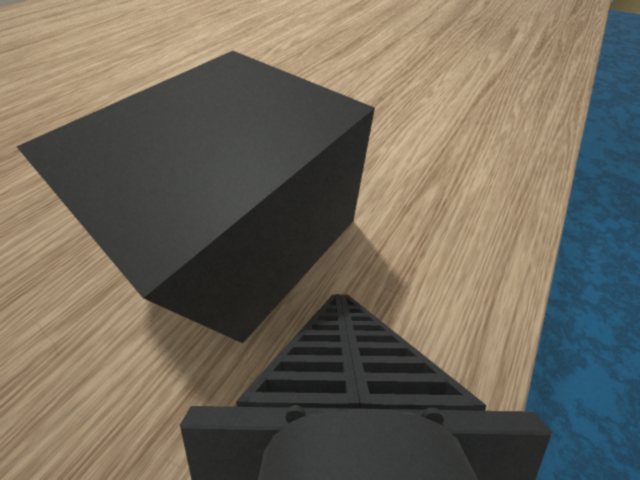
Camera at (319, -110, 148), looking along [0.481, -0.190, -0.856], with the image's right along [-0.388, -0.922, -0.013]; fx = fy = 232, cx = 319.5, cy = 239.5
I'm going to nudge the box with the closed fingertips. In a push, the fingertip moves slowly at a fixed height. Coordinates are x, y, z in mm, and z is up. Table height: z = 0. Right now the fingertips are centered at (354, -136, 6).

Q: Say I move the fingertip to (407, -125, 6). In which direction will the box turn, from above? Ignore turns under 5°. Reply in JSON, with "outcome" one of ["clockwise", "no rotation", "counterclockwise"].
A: {"outcome": "counterclockwise"}
